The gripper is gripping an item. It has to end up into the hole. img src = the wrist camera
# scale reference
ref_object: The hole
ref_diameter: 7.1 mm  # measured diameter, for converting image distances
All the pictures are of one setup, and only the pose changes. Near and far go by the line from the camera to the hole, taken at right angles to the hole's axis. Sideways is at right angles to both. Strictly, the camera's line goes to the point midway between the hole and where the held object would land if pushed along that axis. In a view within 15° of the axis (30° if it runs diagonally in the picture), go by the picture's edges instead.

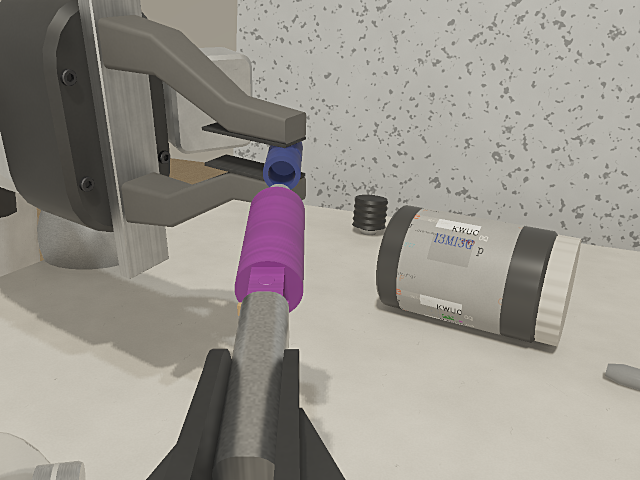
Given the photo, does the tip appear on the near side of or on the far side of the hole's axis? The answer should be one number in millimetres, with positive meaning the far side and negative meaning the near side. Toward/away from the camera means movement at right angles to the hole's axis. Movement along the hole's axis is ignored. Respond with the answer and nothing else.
1.5
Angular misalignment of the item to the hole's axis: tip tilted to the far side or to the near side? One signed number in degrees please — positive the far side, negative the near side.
-4
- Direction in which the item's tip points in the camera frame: [-0.01, -0.51, 0.86]
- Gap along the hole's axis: 10.8 mm

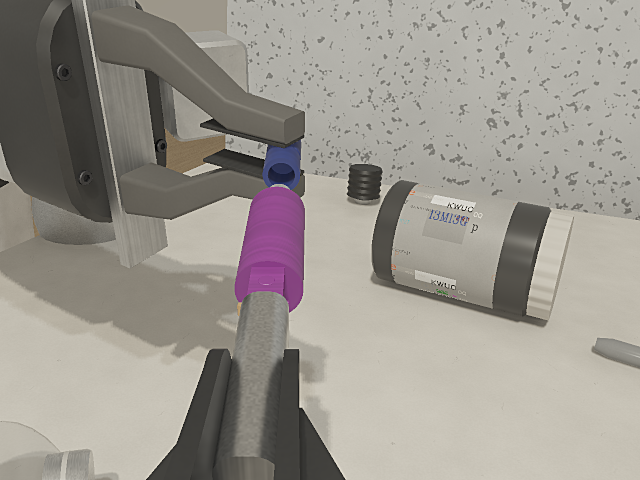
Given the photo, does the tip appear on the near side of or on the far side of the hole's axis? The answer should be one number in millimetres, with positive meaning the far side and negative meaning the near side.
0.0
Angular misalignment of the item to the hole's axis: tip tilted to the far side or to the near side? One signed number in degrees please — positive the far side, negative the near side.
0
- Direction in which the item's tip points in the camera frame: [-0.01, -0.51, 0.86]
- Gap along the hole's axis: 11.6 mm

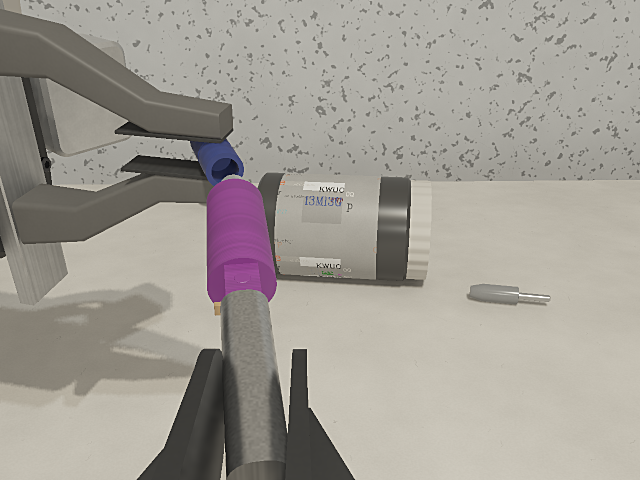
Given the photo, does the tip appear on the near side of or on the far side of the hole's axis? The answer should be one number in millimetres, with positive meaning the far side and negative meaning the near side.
-0.2
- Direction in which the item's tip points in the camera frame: [-0.16, -0.54, 0.83]
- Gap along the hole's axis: 9.6 mm
